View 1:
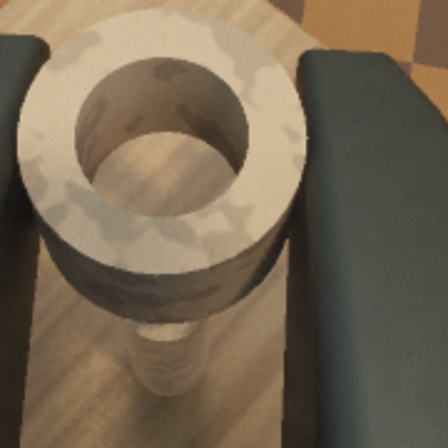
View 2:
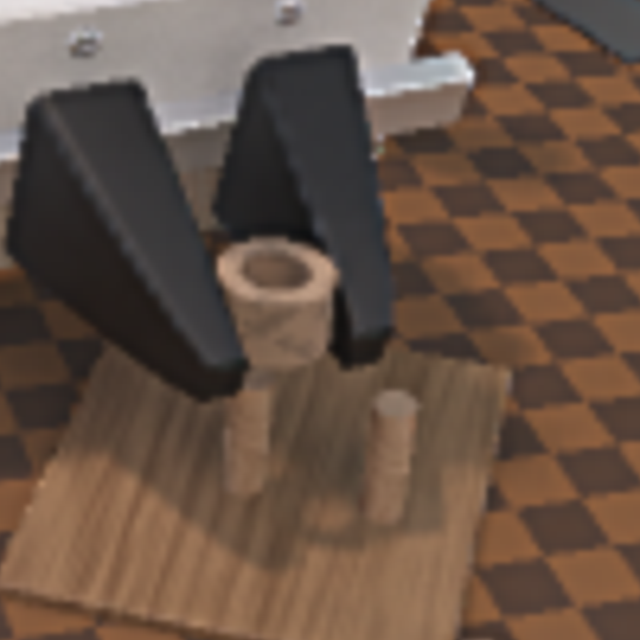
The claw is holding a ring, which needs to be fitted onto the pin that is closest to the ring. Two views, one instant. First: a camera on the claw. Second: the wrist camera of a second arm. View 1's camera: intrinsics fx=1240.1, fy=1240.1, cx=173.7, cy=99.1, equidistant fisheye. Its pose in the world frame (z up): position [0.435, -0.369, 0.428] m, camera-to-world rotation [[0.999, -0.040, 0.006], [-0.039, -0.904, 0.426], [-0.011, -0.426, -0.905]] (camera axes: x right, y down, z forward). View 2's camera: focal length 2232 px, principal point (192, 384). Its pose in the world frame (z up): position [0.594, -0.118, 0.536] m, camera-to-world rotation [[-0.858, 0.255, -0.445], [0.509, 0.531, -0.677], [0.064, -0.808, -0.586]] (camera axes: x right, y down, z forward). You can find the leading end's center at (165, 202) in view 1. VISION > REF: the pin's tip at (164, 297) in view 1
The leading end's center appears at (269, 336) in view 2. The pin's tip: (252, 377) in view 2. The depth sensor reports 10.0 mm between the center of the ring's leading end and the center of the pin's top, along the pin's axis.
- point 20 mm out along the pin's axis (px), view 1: (158, 203)
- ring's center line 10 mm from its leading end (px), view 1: (162, 144)
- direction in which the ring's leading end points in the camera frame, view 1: [0.01, 0.43, 0.90]
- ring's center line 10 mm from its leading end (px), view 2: (275, 279)
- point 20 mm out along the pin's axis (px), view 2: (263, 266)
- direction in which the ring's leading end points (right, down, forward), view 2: [-0.06, 0.81, 0.59]
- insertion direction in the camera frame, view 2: [-0.06, 0.81, 0.59]
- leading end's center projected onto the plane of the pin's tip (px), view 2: (264, 390)
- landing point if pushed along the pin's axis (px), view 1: (167, 248)

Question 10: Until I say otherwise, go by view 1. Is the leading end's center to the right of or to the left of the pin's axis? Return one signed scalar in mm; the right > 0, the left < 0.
0.4

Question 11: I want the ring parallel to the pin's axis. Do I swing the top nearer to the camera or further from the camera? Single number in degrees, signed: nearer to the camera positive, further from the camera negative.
0

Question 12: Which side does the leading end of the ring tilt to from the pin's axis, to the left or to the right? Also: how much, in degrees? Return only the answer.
0 deg

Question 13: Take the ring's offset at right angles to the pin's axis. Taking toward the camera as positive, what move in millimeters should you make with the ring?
3.8 mm
